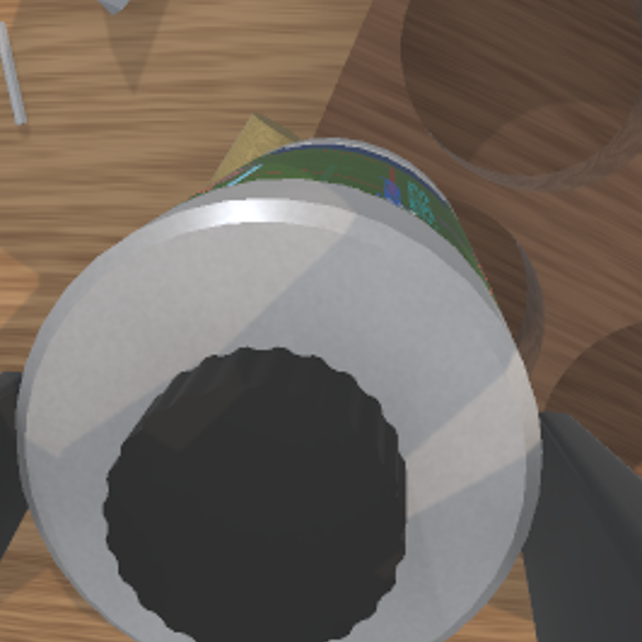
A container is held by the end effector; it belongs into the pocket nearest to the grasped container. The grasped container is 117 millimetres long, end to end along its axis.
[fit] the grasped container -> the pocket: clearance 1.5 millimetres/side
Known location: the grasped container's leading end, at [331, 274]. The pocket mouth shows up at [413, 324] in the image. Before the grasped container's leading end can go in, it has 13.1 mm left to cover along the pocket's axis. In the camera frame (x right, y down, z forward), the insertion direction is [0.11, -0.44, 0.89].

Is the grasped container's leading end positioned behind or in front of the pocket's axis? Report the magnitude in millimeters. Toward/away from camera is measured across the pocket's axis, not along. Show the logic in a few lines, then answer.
Leading end at [331, 274], pocket at [413, 324]
Gap along the axis ≈ 13.1 mm
Pushed straight in, it lands at [333, 260]
Its miss has a component of 64.2 px toward the viewer
Scale that way ≈ 4.19 px/mm
Offset = 64.2 / 4.19 = 15.3 mm
So: 15.3 mm in front
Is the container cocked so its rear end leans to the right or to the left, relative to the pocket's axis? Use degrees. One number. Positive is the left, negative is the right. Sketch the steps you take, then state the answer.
Leading end at [331, 274]
50 mm back along its center line: [311, 337]
If it were straight, that would be at [318, 349]
The difference has a component of 6.8 px to the left
At about 6.16 px/mm, that's 6.8 / 6.16 = 1.1 mm
Its rear end leans asin(1.1 / 50) = 1° that way, so its leading end points to the right
So: 1
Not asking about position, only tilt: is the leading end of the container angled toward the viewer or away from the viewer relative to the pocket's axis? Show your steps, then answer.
If it were straight, the container would be seen about 14° from end-on
It's seen about 12° from end-on
Its rear end leans 14 - 12 = 2° toward the viewer, so its leading end points away from the viewer
So: Away
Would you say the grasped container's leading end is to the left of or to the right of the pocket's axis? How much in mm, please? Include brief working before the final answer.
Leading end at [331, 274], pocket at [413, 324]
Gap along the axis ≈ 13.1 mm
Pushed straight in, it lands at [333, 260]
Its miss has a component of 78.9 px to the left
Scale that way ≈ 4.36 px/mm
Offset = 78.9 / 4.36 = 18.1 mm
So: 18.1 mm left
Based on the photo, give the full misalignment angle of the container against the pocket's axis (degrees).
3
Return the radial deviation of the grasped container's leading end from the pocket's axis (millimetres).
23.7
